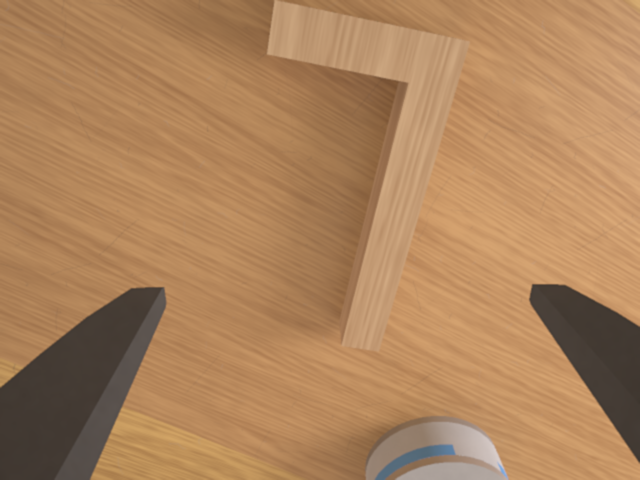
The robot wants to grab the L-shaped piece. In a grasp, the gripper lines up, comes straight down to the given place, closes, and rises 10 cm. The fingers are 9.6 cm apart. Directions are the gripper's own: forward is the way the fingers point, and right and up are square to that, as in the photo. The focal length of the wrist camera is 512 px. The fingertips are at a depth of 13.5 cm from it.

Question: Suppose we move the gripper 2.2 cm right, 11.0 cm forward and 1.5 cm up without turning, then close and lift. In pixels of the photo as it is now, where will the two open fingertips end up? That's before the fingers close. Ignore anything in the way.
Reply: (274, 139) and (489, 138)

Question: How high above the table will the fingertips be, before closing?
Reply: 1.3 cm

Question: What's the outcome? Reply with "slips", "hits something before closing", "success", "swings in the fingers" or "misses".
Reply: success
